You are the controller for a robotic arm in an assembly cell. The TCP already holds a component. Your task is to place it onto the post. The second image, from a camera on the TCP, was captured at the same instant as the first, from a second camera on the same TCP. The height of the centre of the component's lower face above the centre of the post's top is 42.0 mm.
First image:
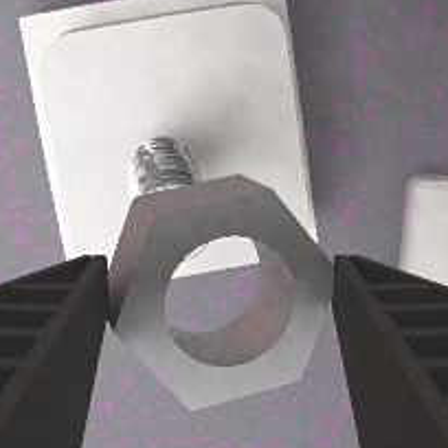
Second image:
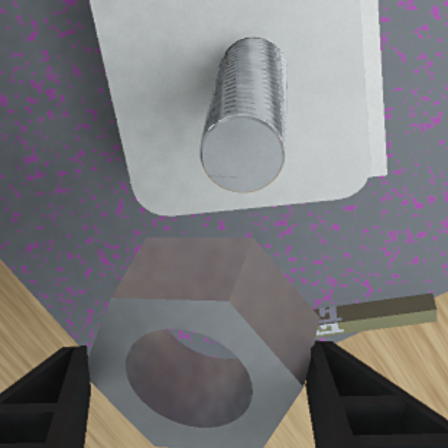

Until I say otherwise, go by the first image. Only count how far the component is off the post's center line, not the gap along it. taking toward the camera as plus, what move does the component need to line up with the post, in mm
-4.7 mm

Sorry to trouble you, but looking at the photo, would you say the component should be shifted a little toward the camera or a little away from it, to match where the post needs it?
away

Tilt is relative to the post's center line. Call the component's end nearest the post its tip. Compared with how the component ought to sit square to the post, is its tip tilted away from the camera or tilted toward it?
Away from the camera

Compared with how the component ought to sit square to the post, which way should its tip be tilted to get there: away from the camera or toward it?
Toward it

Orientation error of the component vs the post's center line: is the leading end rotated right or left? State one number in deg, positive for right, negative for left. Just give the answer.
-11

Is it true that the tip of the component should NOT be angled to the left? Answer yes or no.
yes
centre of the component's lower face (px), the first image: [202, 274]
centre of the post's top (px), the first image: [173, 224]
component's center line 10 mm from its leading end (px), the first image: [222, 295]
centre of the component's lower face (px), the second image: [215, 313]
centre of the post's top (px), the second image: [242, 156]
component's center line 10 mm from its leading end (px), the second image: [195, 361]
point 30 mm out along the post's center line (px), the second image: [231, 239]
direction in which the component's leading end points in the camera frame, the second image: [0.26, -0.56, 0.79]
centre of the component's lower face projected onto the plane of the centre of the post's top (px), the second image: [233, 181]
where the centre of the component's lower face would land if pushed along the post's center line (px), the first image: [181, 197]

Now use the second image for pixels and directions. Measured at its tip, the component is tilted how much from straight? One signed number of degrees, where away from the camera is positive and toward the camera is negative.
-5°

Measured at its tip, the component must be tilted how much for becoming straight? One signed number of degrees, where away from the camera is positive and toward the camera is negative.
+5°
